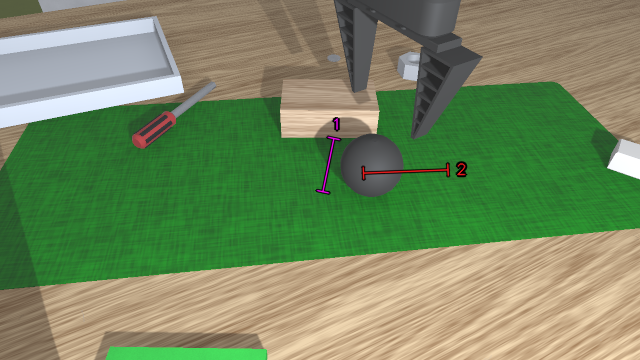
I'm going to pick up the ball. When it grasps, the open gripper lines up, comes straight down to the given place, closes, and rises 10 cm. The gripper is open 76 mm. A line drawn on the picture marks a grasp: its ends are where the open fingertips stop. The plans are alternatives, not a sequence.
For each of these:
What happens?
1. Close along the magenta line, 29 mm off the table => The fingers miss it, and close on air.
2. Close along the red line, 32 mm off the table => A finger hits the ball on the way in.
